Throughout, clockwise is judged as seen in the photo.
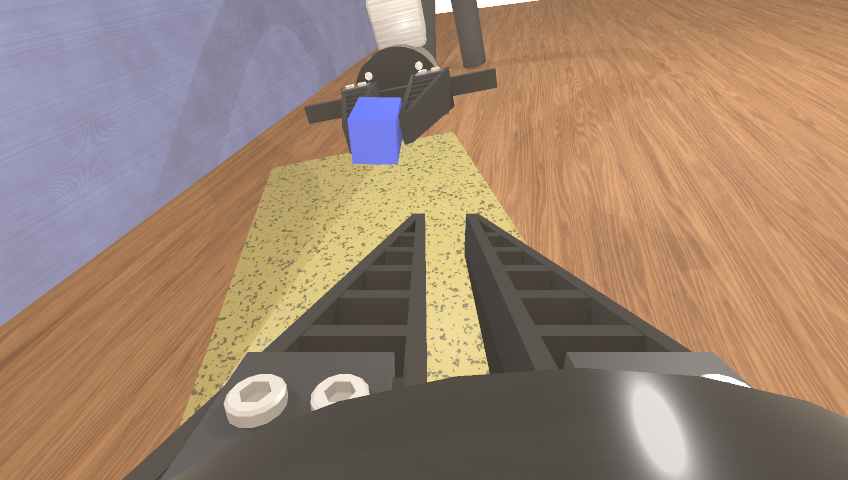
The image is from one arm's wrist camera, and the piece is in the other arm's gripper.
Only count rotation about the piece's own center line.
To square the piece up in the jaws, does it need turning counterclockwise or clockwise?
Counterclockwise

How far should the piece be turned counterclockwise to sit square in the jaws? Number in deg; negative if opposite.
11
